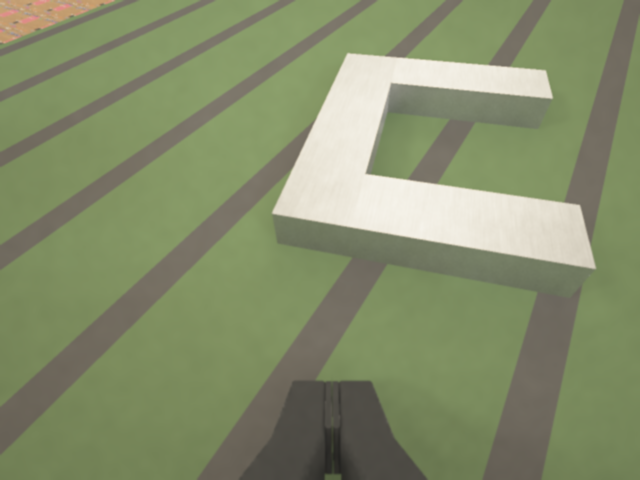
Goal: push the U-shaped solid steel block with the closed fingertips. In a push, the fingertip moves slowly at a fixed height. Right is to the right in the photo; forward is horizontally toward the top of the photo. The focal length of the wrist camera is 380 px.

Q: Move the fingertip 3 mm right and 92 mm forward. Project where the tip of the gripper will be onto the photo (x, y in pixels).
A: [335, 165]

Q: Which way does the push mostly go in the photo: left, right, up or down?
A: up

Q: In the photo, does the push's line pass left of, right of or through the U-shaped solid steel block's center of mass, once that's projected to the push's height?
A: Left of it

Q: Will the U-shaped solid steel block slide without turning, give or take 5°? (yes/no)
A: no
